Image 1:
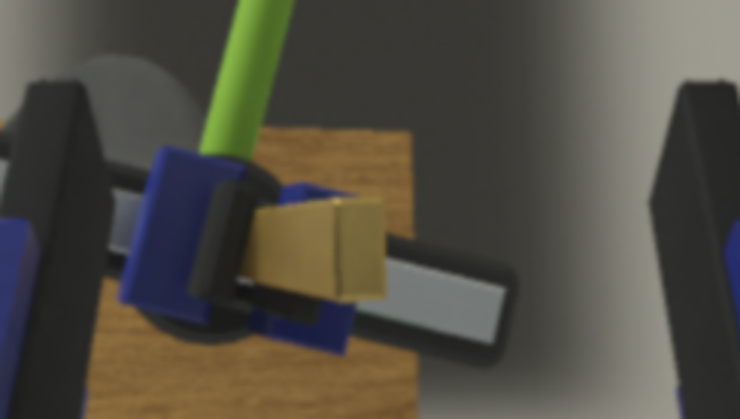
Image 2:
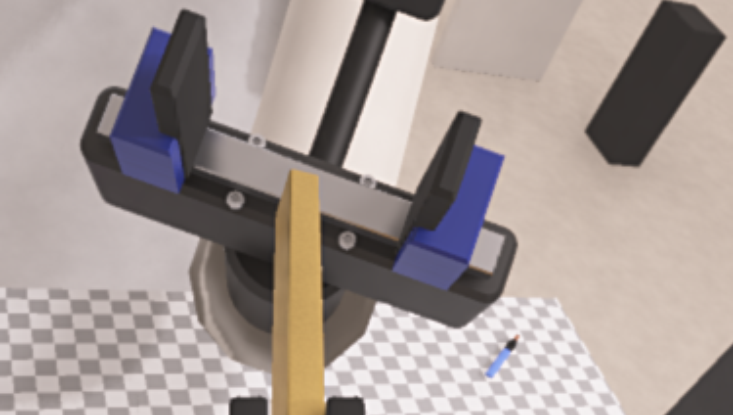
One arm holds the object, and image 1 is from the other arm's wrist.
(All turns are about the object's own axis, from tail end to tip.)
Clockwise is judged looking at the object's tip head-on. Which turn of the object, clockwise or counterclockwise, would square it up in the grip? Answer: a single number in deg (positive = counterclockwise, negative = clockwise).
-15
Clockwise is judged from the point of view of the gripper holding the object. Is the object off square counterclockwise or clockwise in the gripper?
clockwise
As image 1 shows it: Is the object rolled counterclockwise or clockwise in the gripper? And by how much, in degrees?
counterclockwise, 15 deg
